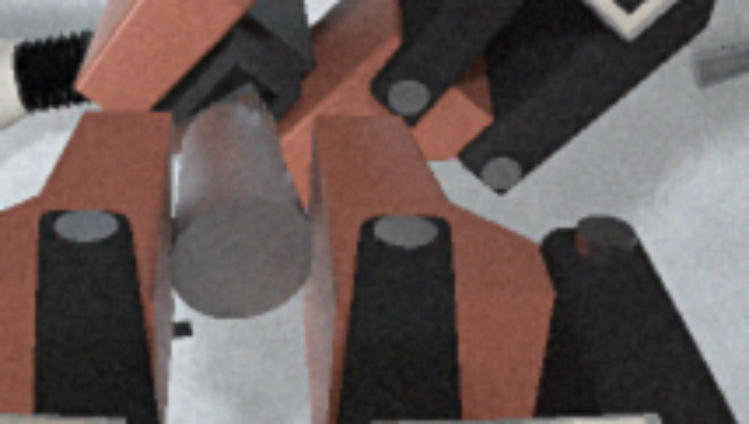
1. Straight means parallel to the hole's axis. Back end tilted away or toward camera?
toward

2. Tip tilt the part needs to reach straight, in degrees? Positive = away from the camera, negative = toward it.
-3°

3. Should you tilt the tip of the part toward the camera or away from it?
toward

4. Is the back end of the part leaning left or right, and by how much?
Right, 3°

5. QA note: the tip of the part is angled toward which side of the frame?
Left

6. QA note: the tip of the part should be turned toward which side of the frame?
Right

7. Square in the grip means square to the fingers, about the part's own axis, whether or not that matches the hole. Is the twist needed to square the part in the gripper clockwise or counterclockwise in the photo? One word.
clockwise

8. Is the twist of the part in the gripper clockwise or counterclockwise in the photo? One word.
counterclockwise

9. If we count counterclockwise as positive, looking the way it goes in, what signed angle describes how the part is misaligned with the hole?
-20°

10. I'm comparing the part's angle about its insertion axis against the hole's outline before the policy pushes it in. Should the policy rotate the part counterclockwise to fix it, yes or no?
Yes.

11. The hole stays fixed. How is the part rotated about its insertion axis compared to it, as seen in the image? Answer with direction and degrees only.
clockwise 20 degrees
